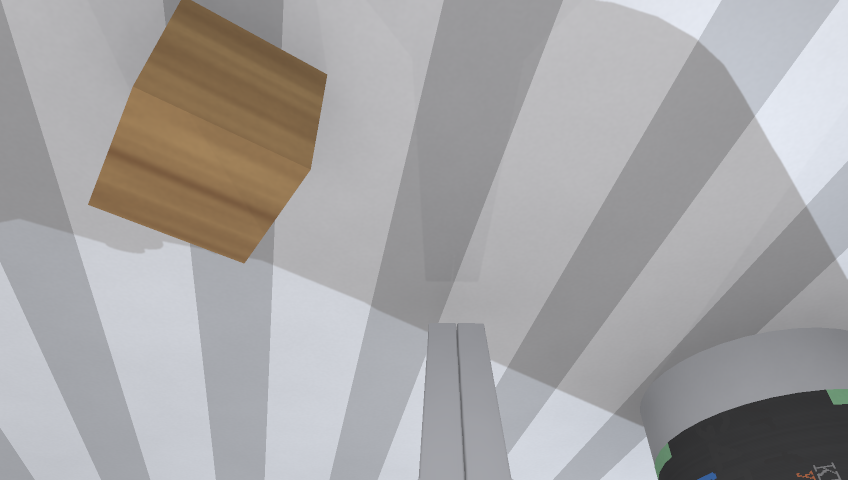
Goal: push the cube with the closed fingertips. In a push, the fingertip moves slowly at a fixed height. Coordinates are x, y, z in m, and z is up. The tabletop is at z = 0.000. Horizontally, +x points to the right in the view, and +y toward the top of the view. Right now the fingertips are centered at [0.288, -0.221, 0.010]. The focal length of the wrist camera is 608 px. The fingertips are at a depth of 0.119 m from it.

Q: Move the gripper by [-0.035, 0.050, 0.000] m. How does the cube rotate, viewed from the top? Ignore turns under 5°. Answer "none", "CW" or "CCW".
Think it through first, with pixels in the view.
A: The push goes from [453, 348] to [207, 149].
In the view, it goes mostly left.
The center of mass is at [215, 135].
The push's line passes below the center of mass.
Pushing left, below the center of mass, turns it clockwise.
Answer: CW

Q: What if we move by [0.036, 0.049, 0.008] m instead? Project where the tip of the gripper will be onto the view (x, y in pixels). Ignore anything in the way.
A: [745, 189]

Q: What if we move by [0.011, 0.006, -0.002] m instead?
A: [512, 321]
